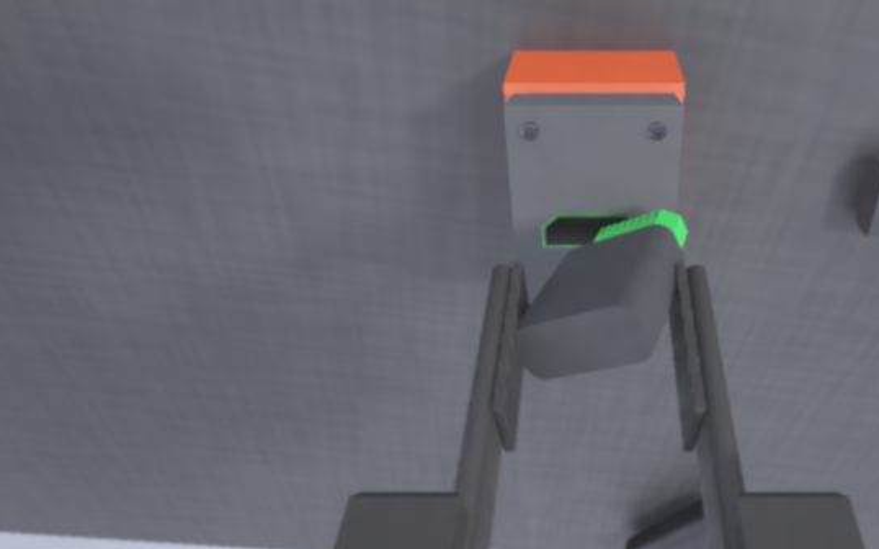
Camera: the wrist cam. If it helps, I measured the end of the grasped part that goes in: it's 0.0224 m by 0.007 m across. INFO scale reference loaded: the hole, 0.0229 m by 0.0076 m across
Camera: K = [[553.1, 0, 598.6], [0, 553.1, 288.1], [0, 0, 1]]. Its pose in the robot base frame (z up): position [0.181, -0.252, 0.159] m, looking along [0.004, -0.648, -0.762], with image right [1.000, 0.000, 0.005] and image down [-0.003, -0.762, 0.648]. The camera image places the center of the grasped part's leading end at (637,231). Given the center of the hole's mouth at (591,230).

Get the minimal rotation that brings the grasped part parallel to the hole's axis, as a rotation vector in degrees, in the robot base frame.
[-4, 16, -3]
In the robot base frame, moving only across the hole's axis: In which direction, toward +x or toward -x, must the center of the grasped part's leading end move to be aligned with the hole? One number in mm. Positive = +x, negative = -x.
-10.8
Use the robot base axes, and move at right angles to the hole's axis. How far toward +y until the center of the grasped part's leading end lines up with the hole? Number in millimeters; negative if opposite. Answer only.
-1.7
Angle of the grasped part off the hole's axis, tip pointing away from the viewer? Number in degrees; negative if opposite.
-3
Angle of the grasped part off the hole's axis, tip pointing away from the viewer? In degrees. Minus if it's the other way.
-3
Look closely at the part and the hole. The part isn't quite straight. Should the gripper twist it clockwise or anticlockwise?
clockwise
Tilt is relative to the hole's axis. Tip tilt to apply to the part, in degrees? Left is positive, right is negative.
+17°
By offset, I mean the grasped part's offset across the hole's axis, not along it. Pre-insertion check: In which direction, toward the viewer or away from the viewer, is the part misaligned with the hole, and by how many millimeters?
Toward the viewer, 0.8 mm
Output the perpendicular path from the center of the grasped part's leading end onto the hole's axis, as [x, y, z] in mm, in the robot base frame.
[-10.8, -1.7, 0.3]
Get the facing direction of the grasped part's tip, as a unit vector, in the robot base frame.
[0.29, -0.12, -0.95]
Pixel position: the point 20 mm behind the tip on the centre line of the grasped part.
(615,274)
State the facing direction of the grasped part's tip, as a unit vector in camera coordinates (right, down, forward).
[0.28, -0.52, 0.80]
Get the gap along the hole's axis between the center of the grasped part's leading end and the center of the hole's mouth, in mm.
4.9
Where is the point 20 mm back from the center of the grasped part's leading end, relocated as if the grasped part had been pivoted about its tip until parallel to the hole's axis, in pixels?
(643,270)
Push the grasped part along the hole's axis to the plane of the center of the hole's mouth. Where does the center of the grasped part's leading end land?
(635,224)
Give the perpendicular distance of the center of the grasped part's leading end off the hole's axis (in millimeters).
10.9
